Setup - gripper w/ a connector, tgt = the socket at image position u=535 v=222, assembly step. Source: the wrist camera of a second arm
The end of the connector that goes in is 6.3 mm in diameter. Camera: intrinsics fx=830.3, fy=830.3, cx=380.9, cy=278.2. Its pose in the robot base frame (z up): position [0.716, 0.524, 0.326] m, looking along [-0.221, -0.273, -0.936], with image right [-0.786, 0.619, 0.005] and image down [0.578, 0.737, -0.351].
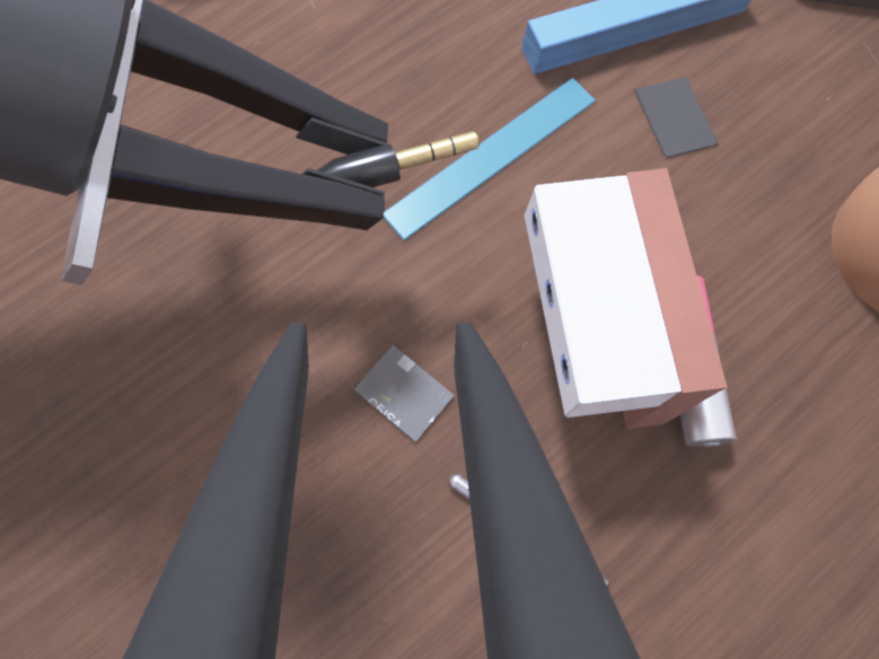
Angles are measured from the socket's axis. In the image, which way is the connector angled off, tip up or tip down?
Tip up
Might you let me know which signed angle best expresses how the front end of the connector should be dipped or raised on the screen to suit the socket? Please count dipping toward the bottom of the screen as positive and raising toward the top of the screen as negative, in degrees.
+9°
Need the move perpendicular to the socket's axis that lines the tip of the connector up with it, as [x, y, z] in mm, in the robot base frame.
[12.2, 20.2, -22.5]
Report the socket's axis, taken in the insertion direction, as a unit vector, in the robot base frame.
[-0.86, 0.52, 0.00]
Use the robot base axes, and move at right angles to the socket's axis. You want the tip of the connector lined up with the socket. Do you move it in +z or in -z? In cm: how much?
-z, 2.25 cm
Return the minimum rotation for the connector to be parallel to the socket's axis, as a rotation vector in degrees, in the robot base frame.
[0, 0, -10]
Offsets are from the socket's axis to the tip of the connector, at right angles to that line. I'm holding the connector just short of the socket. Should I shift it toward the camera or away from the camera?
I should shift it away from the camera.
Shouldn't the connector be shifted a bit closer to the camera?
No
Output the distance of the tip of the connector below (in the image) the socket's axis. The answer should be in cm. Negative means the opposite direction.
-3.11
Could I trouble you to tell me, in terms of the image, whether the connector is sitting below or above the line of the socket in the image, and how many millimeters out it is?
Above, 31.1 mm
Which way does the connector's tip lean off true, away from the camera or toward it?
Away
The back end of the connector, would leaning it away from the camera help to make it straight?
Yes
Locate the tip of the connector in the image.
[477, 139]
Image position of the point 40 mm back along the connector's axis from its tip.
[366, 169]
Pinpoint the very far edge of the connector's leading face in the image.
[476, 139]
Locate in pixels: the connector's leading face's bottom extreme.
[479, 145]
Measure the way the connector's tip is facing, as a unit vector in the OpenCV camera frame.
[0.96, -0.28, 0.11]
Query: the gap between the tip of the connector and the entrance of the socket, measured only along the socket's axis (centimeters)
1.96 cm
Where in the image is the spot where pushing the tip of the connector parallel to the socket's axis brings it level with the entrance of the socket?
[533, 133]
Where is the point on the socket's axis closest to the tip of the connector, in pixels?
[481, 228]
